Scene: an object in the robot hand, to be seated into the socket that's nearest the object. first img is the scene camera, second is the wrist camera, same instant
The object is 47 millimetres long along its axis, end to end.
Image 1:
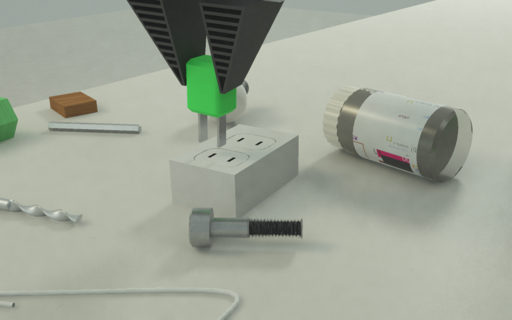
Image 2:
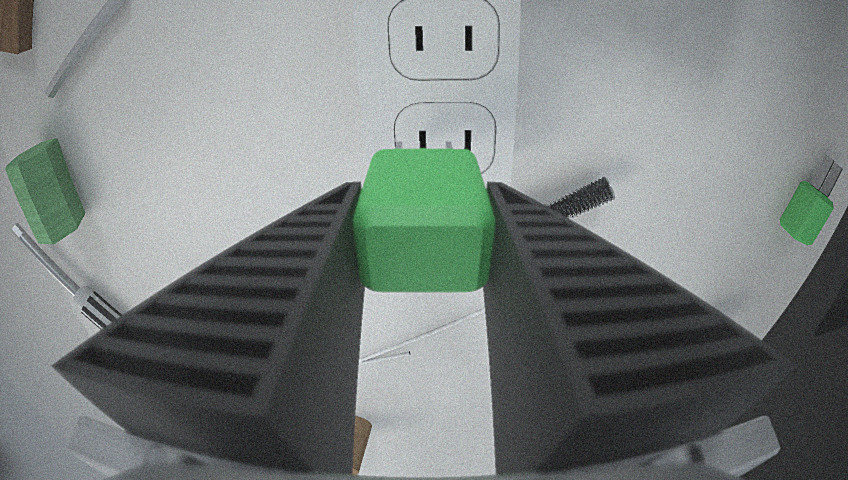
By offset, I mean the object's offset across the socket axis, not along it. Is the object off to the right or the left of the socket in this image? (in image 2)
The left
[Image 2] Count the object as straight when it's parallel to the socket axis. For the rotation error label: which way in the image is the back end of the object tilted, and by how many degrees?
Right, 2°
